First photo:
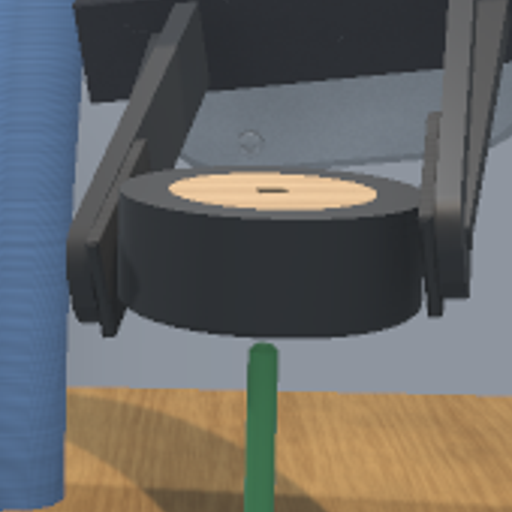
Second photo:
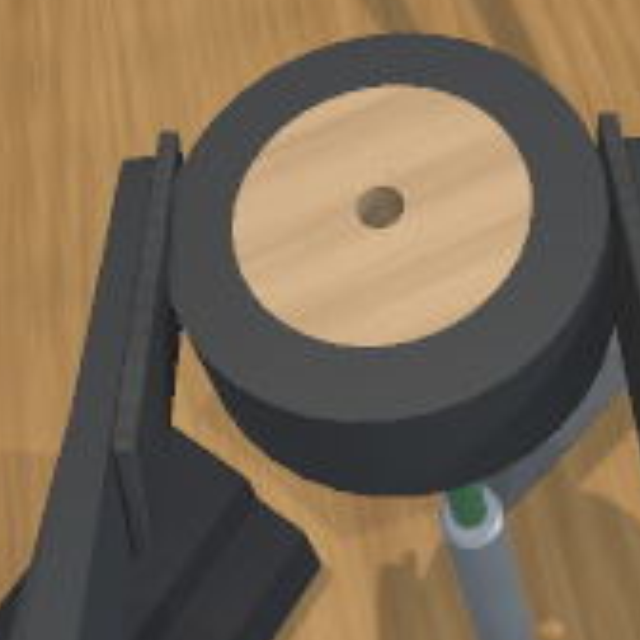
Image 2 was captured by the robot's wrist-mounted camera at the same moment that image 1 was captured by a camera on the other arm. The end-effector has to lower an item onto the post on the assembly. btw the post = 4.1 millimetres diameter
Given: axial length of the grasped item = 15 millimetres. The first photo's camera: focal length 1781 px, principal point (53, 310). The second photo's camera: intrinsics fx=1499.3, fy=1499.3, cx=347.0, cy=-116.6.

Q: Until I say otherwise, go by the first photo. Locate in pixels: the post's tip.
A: (263, 344)

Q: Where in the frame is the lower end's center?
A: (267, 302)

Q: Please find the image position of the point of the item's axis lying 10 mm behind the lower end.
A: (270, 227)

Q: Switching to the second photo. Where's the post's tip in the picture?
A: (428, 369)

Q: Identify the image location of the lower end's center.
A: (406, 294)

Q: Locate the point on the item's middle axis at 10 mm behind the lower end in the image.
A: (389, 236)

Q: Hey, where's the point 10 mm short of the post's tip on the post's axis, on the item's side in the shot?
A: (415, 322)

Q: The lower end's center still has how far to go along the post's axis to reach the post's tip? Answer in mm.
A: 6 mm

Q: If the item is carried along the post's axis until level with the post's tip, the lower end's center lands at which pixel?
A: (415, 325)

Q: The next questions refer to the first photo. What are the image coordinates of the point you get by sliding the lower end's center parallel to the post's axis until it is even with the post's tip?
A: (266, 351)

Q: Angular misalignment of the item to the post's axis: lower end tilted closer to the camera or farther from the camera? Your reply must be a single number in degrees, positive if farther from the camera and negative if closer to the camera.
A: 3.7

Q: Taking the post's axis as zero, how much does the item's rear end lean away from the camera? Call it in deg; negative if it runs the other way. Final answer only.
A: -3.7

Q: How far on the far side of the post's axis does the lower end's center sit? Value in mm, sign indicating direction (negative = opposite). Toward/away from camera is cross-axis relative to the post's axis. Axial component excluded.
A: -5

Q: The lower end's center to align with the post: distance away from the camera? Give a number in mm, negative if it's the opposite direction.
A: 5
